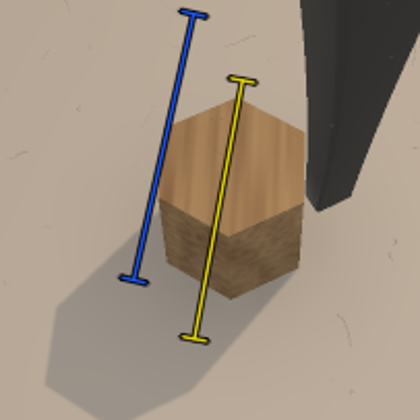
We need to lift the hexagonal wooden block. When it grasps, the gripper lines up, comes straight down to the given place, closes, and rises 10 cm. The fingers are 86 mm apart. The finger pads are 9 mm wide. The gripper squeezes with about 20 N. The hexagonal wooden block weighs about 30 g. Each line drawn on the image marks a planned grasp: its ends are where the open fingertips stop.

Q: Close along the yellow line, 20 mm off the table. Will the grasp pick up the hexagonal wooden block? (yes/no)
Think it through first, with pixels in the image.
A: Open fingertips: [194, 338] and [242, 80]
Way in: clear.
The fingers overlap it by 18 mm from their tips.
Width at the pads: 43 mm
Once gripped, the pads press on it about 10° from head-on.
Weight: about 30 g
Center of mass: [233, 199], 4 mm horizontally from the middle of where it's gripped
The pads can hold that.
Answer: yes
